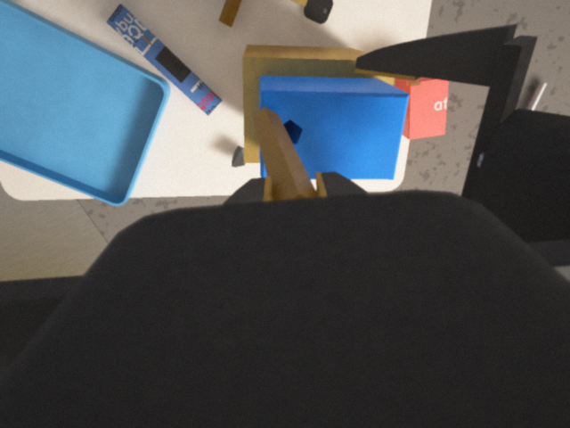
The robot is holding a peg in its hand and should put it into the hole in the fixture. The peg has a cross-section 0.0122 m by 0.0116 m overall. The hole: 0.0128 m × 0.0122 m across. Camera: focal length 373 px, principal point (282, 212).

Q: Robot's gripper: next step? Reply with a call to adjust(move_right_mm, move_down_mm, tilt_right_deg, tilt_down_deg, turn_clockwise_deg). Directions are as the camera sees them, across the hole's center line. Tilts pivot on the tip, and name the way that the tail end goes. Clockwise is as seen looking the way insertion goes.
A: adjust(11.5, 7.1, -4, -1, 7)

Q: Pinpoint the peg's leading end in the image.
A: (265, 120)

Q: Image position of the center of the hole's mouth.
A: (289, 133)

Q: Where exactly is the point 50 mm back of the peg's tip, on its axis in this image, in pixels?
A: (279, 156)

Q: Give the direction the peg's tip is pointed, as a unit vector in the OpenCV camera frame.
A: [-0.13, -0.47, 0.87]

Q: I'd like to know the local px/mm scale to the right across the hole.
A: 2.0

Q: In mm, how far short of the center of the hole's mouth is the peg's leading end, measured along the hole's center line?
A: 2.1 mm

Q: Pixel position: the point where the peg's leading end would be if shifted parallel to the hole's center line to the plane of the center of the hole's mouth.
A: (265, 119)
